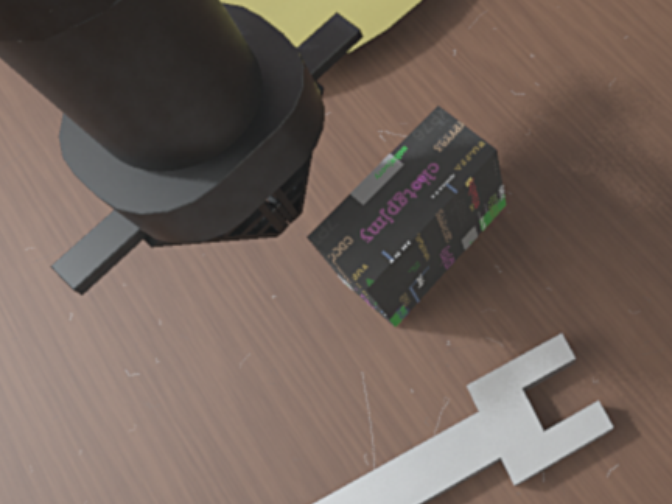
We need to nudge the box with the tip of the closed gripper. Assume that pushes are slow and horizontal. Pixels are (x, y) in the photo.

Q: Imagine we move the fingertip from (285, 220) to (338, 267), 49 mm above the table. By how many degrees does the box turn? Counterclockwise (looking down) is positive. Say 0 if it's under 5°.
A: 20
